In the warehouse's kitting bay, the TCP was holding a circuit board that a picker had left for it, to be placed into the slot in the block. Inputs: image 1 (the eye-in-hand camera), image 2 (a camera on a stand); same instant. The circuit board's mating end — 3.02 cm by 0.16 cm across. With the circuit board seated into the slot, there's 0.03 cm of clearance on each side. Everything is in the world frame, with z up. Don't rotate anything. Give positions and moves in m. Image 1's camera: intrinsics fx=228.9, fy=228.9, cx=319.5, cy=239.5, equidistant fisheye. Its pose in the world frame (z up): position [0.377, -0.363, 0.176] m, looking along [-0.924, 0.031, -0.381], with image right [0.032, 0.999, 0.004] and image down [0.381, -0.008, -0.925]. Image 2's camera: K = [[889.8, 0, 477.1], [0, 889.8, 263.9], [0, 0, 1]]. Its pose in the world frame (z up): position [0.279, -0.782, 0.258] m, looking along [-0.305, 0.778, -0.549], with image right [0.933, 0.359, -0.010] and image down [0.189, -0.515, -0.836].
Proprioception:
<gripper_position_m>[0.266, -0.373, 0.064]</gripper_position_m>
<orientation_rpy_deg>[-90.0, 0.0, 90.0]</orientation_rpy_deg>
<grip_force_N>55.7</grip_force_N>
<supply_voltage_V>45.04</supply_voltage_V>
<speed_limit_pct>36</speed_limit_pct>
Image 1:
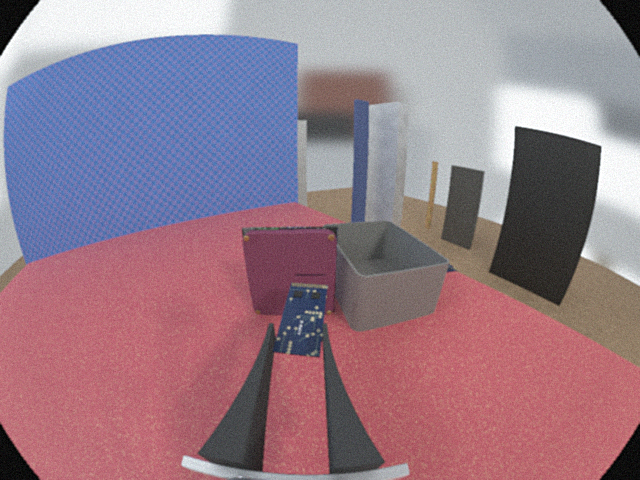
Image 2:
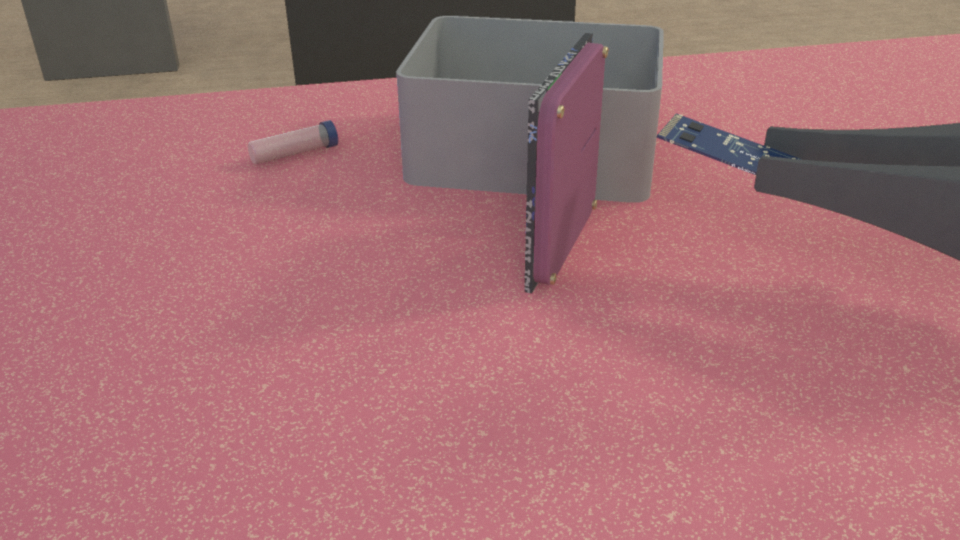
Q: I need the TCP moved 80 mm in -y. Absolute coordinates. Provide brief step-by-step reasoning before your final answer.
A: Now at [0.266, -0.373, 0.064]
Move by [0.000, -0.080, 0.000]
x: 0.266 + 0.000 = 0.266
y: -0.373 - 0.080 = -0.453
z: 0.064 + 0.000 = 0.064
=> [0.266, -0.453, 0.064]

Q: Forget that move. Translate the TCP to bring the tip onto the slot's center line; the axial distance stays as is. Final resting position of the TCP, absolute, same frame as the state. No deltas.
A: [0.266, -0.373, 0.050]
